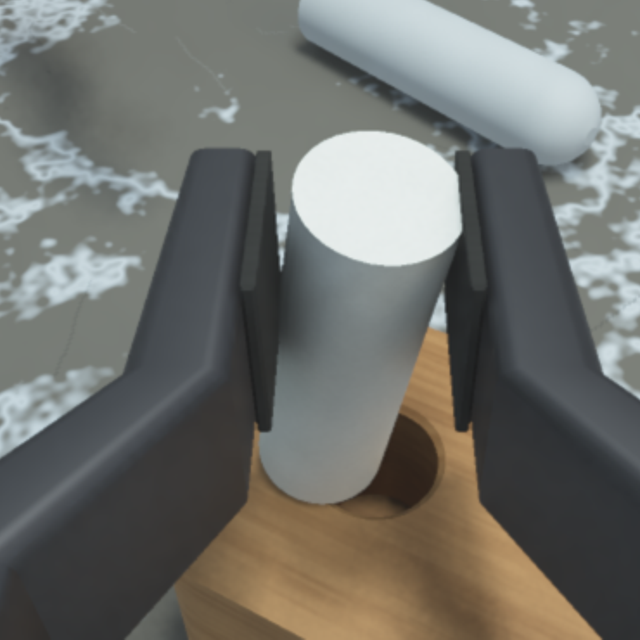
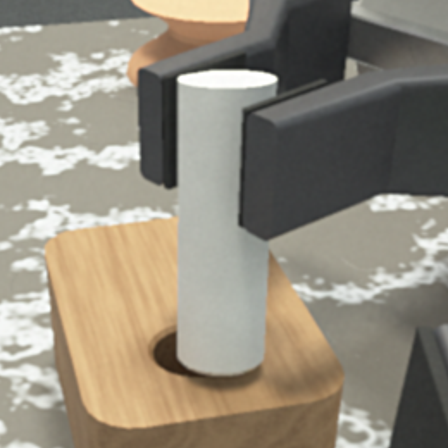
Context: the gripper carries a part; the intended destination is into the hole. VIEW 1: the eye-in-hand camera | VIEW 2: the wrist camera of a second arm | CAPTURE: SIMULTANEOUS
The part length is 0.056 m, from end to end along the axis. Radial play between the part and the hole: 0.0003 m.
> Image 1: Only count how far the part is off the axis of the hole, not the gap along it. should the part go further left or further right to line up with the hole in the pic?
further right
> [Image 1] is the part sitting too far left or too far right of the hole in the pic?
too far left
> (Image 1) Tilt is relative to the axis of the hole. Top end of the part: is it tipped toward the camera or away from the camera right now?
toward
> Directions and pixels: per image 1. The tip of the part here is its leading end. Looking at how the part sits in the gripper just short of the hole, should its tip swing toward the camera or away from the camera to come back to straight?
Its tip should swing 8° toward the camera.
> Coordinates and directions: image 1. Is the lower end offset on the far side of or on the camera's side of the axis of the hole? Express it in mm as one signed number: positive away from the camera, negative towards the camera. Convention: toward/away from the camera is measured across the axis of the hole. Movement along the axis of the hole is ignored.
0.5
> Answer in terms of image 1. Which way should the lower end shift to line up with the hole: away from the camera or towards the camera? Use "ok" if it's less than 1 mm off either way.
ok
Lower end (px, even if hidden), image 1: (320, 448)
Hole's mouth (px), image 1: (375, 456)
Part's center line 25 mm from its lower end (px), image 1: (341, 357)
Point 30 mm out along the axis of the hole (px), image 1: (377, 318)
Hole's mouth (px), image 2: (195, 348)
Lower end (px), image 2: (220, 359)
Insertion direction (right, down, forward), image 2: [0.03, 0.79, 0.62]
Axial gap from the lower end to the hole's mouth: 1.7 mm
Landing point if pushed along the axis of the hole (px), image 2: (220, 365)
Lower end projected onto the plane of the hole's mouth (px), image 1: (320, 454)
